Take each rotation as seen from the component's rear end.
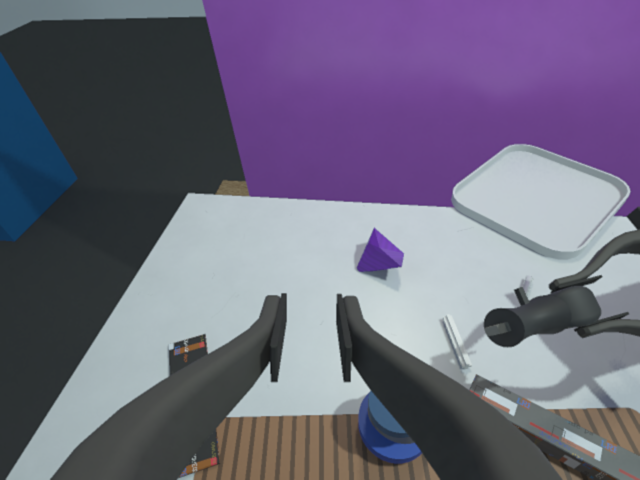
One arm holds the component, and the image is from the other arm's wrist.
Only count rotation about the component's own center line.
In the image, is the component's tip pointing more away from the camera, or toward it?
toward

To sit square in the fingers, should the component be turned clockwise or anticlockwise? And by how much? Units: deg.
clockwise, 12.5°
